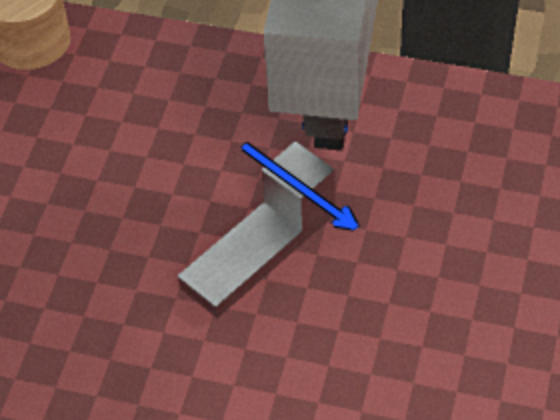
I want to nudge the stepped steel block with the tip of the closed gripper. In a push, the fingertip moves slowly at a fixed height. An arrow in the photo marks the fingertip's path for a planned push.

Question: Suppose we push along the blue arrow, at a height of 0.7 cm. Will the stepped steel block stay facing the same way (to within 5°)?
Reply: No.
